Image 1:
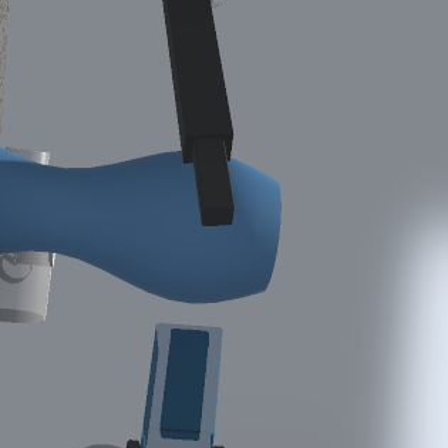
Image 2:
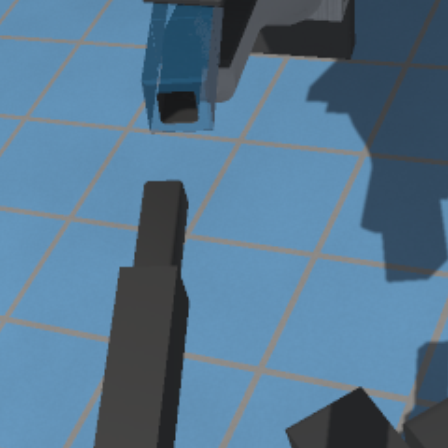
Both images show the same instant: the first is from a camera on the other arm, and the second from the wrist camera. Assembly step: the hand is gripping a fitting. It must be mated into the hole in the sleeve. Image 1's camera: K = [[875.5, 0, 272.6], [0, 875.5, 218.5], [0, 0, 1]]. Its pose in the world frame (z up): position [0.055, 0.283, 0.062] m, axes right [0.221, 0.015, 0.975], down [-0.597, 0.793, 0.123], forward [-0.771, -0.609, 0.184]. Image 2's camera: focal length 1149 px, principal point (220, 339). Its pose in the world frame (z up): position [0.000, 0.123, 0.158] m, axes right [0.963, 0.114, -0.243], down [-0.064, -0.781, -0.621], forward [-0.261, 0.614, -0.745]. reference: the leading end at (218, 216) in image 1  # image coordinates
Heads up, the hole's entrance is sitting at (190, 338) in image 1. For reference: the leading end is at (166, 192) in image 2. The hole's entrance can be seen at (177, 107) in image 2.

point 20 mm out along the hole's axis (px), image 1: (204, 203)
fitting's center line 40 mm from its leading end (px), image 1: (188, 16)
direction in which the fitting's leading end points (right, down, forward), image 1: [0.16, 0.80, -0.57]
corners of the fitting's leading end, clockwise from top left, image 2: (143, 180), (182, 179), (189, 203), (151, 204)
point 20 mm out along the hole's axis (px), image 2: (164, 219)
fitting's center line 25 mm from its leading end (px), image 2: (141, 395)
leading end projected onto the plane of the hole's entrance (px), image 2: (178, 93)
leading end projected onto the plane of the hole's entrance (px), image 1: (206, 338)

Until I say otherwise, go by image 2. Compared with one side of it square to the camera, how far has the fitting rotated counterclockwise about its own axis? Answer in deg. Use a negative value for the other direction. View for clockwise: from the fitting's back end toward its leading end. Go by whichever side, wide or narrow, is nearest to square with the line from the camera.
16

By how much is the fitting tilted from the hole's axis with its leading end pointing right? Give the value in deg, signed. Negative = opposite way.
0

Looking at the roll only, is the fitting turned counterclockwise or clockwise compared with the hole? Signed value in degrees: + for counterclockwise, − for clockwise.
3

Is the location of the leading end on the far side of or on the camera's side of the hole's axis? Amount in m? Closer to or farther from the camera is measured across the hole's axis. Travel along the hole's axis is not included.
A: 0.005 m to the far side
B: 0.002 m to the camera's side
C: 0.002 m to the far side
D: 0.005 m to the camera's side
B

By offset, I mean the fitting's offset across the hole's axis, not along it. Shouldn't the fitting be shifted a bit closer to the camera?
No

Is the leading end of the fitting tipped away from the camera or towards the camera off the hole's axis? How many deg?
towards, 12°

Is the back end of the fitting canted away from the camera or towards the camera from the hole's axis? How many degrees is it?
away, 12°

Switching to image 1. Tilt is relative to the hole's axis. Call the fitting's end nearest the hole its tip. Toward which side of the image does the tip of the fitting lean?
Right

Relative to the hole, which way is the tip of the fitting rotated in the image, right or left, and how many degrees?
Right, 11 degrees
